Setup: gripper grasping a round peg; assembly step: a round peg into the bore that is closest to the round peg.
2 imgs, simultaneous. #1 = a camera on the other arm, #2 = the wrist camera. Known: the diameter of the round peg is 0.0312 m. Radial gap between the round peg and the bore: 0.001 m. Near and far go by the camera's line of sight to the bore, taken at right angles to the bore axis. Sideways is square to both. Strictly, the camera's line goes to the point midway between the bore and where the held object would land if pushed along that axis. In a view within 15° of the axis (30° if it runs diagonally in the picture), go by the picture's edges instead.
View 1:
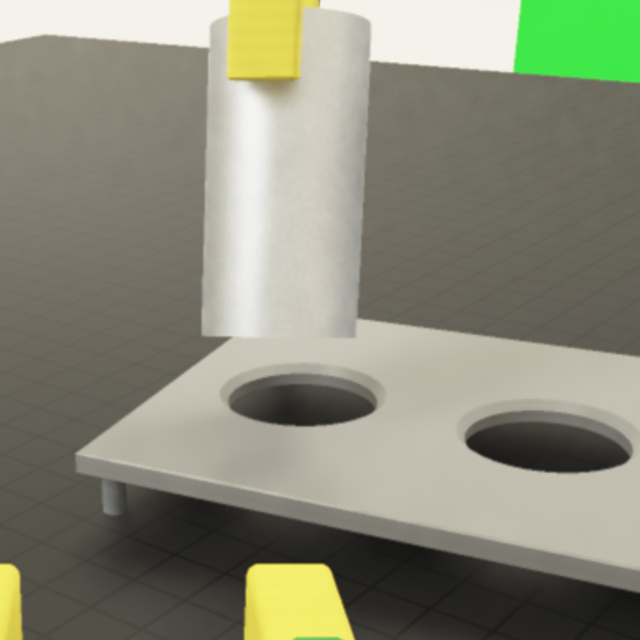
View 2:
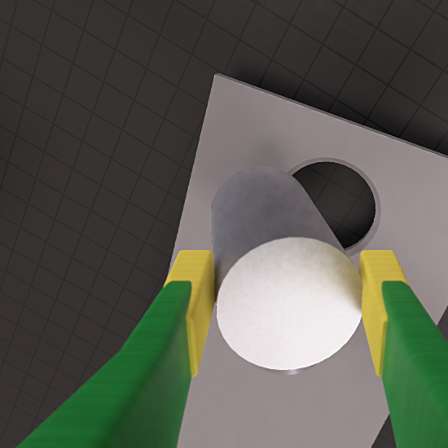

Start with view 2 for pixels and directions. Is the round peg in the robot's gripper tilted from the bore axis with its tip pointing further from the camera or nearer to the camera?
further

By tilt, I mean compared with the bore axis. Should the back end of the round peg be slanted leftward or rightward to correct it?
It should be slanted leftward.

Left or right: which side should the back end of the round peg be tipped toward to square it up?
Left
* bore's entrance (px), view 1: [302, 392]
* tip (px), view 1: [278, 337]
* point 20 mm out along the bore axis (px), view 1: [305, 305]
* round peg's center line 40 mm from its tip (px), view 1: [286, 129]
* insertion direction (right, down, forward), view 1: [0.04, 0.85, 0.52]
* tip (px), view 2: [261, 216]
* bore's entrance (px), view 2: [325, 211]
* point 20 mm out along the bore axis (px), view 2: [318, 233]
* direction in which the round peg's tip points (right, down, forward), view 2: [-0.15, -0.40, 0.90]
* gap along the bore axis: 19.2 mm
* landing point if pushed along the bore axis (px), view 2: [273, 197]
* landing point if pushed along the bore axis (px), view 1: [276, 424]

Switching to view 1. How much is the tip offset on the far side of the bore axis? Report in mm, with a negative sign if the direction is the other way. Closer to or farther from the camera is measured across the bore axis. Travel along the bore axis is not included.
-17.5

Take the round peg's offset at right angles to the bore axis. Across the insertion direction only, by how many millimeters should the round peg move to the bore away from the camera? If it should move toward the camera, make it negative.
+17.5 mm
